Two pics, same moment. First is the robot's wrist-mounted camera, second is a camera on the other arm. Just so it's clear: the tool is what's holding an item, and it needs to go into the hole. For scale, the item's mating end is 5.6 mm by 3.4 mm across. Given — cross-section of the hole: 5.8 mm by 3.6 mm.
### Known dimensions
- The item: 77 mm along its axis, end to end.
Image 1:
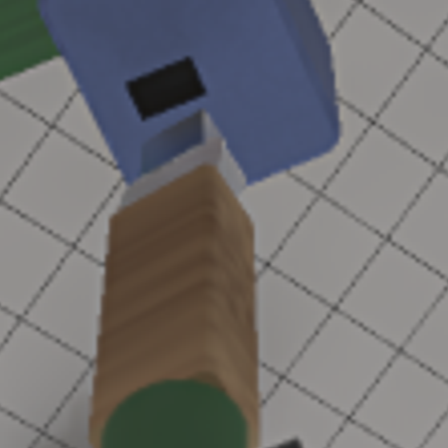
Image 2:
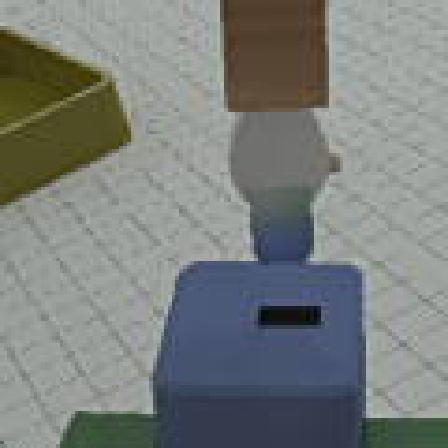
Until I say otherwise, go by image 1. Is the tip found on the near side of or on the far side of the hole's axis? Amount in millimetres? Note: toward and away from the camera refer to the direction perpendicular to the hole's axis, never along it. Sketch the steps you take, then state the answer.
Image 1: tip at [184, 135], hole at [166, 88]
Image 2: tip at [282, 256], hole at [289, 316]
Let g be the gap along the axis, d the offset away from image 1's camera, and s the offset to the right in image 1
s ≈ 1.6 mm
In image 1 it looks 3.6 mm out along the axis: 0.37 g + 0.93 d - 0.01 s = 3.6
In image 2 it looks 5.5 mm out along the axis: 0.85 g + 0.45 d + 0.28 s = 5.5
Solving: g = 4.9 mm, d = 1.9 mm
Final answer: Far side, 1.9 mm
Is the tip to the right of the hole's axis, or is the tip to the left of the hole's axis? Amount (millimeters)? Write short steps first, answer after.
Tip at [184, 135], hole at [166, 88]
Gap along the axis ≈ 5.0 mm
Pushed straight in, it lands at [185, 111]
Its miss has a component of 20.2 px right
Scale that way ≈ 12.55 px/mm
Offset = 20.2 / 12.55 = 1.6 mm
Final answer: Right, 1.6 mm
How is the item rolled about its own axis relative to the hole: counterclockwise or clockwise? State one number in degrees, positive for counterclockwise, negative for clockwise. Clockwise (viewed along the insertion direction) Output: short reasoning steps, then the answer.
Across its tip, its midline runs from [162, 148] to [207, 123]
Matched to the hole, that would run from [160, 145] to [208, 126]
So it's rolled about 7° counterclockwise
Final answer: 7
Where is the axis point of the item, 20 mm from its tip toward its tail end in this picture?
[180, 247]
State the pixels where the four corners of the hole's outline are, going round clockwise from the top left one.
[123, 83], [190, 55], [208, 94], [142, 121]
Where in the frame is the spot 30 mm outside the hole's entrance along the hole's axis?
[157, 253]
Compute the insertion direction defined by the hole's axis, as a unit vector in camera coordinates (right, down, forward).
[-0.02, -0.44, 0.90]
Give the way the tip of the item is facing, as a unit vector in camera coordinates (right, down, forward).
[-0.02, -0.44, 0.90]
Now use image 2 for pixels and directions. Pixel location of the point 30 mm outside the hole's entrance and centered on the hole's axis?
[277, 9]
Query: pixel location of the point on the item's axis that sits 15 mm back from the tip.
[276, 106]
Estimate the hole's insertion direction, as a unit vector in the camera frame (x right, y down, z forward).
[0.00, 0.94, 0.35]
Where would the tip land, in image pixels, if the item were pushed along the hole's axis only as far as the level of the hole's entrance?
[284, 302]
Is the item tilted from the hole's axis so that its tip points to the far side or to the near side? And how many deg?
0 deg
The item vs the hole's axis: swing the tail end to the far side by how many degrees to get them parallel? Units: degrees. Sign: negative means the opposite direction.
0
